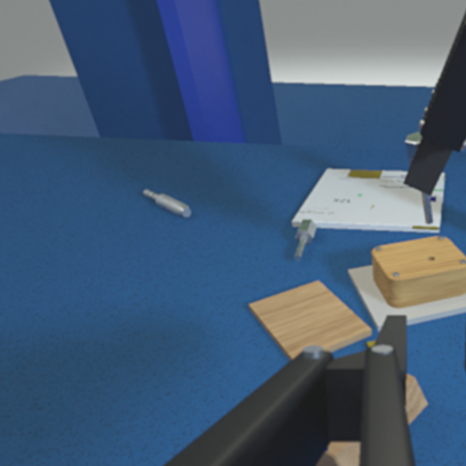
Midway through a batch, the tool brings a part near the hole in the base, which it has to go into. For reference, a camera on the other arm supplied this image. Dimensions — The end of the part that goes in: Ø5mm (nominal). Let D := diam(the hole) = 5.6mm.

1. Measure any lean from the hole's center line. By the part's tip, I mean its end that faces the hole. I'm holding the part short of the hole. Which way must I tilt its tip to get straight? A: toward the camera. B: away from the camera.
A

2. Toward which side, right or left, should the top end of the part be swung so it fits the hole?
right

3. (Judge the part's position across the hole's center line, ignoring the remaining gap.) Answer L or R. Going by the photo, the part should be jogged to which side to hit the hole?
R
